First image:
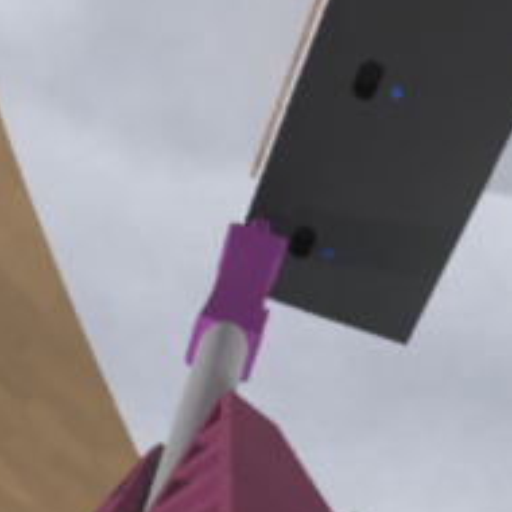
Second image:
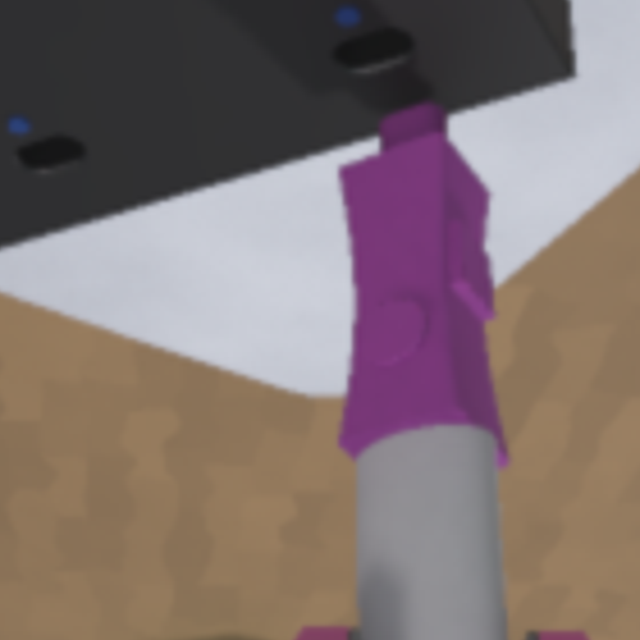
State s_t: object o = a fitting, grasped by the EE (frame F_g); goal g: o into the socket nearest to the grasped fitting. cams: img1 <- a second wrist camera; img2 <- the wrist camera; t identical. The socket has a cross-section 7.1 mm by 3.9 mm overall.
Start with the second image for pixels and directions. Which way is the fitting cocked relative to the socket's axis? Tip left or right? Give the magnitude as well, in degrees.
Left, 1.4 degrees
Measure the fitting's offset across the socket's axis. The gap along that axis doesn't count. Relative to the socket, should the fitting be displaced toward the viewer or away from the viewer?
Toward the viewer
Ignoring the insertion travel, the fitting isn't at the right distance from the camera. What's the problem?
It's too far from the camera.
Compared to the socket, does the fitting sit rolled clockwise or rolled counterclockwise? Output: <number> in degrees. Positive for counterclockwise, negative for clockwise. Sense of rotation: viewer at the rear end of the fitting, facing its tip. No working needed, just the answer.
+2.5
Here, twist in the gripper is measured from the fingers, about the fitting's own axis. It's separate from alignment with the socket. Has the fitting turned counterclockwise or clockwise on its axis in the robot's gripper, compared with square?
Counterclockwise
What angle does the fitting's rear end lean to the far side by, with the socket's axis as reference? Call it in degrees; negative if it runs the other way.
-0.7
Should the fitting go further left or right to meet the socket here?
left
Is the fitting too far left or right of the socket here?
right
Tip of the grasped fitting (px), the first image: [258, 231]
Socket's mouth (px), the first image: [301, 242]
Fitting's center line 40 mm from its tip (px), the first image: [214, 375]
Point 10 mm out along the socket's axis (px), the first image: [295, 272]
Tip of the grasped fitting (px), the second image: [412, 120]
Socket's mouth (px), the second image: [374, 51]
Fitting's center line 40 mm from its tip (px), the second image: [427, 522]
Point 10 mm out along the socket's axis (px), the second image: [372, 140]
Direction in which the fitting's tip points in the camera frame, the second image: [-0.05, -0.74, 0.67]
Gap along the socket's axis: 0.002 m
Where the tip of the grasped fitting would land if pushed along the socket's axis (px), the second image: [412, 107]
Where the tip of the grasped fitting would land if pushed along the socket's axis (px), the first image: [259, 227]
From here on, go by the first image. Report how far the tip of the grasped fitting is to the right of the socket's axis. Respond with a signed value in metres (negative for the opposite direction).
-0.008
